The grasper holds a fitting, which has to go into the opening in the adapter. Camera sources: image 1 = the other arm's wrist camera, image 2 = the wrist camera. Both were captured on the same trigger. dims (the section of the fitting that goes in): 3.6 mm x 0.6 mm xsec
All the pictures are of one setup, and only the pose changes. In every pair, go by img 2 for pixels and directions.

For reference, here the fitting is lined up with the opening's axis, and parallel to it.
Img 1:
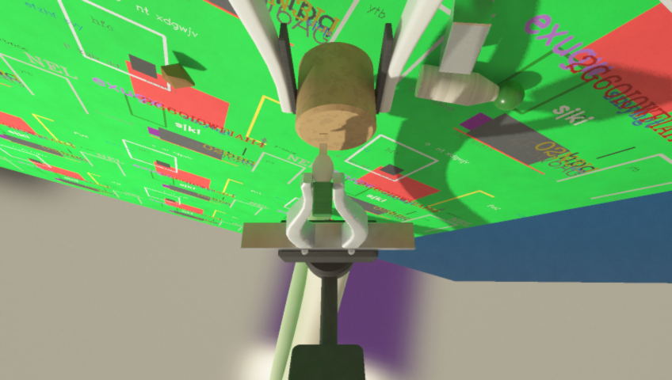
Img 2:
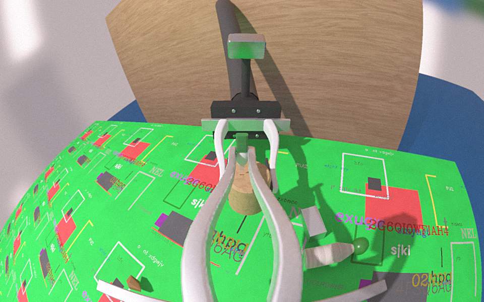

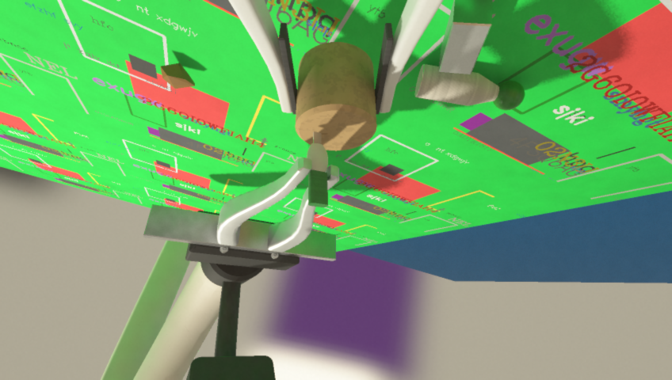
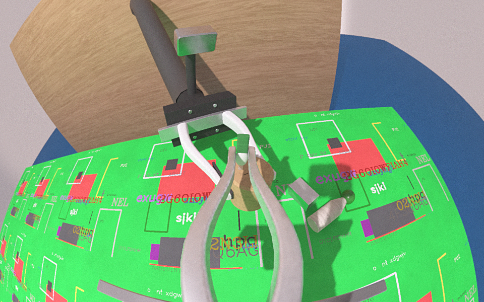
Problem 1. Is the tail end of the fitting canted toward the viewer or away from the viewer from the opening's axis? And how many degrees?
away, 1°
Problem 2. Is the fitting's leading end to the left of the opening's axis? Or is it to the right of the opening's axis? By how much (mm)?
left, 5 mm
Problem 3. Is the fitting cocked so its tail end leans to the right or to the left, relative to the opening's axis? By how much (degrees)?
right, 2°
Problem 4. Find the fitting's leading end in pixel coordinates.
[240, 169]
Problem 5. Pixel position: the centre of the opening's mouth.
[246, 174]
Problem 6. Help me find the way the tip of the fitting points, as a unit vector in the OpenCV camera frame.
[-0.07, 0.74, 0.67]
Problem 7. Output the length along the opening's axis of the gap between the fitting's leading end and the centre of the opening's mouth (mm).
2 mm

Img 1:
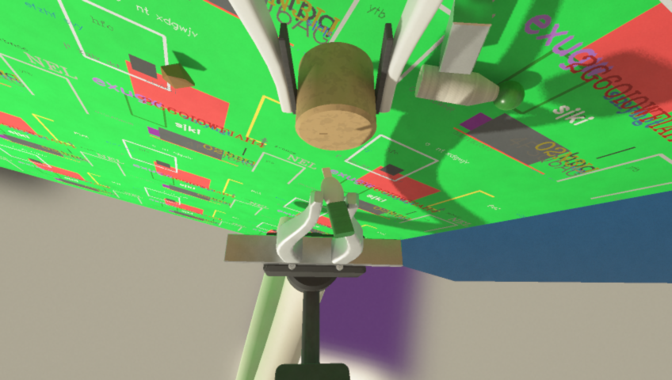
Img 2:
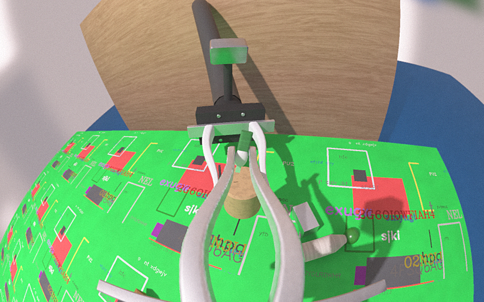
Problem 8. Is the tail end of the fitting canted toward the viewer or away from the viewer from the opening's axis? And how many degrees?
away, 13°
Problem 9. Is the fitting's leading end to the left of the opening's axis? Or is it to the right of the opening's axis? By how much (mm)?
right, 1 mm
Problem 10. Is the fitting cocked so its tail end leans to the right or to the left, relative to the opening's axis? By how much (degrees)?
right, 13°
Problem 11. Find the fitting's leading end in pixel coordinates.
[237, 172]
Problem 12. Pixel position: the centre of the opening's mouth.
[236, 181]
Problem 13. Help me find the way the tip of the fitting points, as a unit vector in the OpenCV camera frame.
[-0.21, 0.87, 0.45]
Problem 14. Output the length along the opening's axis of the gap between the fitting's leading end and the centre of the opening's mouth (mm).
16 mm

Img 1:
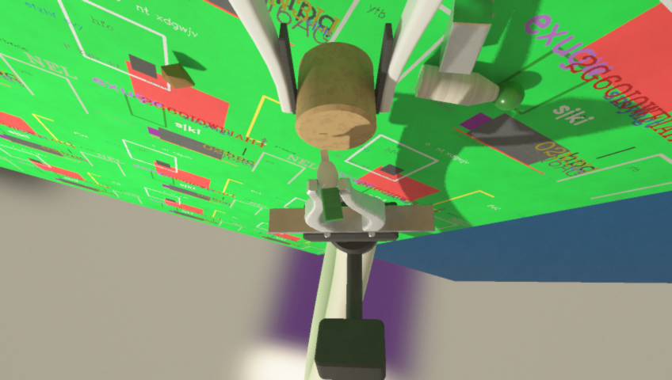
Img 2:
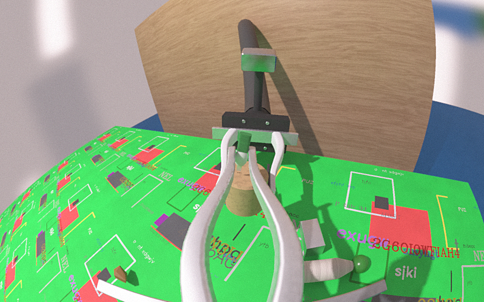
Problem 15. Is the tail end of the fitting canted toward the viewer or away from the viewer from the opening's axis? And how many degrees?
toward, 4°
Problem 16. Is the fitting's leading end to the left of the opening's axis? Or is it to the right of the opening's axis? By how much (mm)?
left, 1 mm
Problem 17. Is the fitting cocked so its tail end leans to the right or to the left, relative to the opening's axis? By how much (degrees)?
right, 8°
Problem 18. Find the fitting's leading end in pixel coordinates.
[238, 170]
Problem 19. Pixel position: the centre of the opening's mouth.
[239, 172]
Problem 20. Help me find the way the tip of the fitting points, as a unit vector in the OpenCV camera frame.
[-0.15, 0.80, 0.58]
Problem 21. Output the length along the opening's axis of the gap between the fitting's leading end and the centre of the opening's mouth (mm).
6 mm

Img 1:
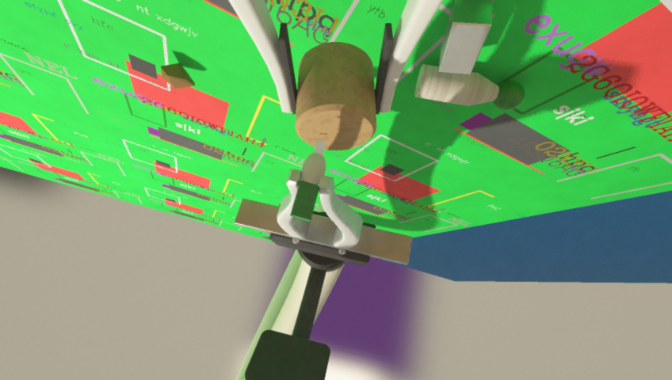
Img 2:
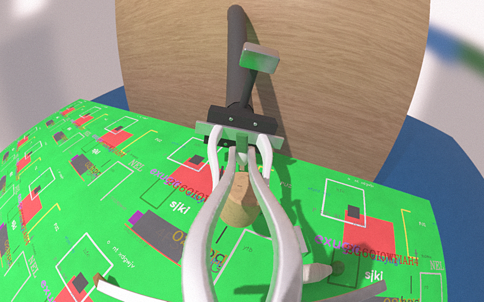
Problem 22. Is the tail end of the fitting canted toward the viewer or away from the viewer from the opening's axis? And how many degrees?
toward, 6°
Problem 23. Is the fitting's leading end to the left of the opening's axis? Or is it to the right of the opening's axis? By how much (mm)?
left, 2 mm
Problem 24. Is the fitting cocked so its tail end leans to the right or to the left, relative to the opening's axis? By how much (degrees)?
left, 12°
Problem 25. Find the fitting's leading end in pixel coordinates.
[242, 170]
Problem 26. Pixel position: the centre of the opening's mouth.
[239, 186]
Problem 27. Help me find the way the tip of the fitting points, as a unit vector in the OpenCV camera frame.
[0.00, 0.77, 0.64]
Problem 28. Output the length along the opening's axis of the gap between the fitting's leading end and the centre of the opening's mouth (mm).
9 mm
